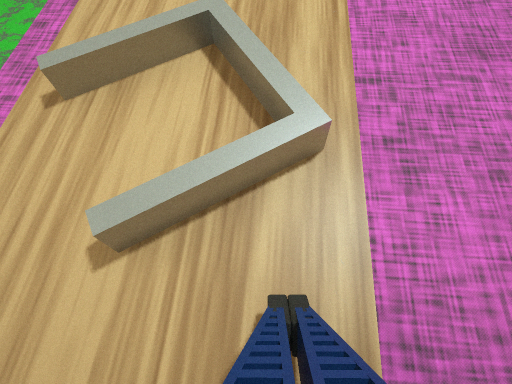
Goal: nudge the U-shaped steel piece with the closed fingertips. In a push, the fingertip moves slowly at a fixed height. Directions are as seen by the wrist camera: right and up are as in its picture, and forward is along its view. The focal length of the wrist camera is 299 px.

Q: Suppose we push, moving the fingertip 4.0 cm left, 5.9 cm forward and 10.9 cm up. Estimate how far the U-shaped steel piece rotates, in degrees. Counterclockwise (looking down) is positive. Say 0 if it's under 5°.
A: 0
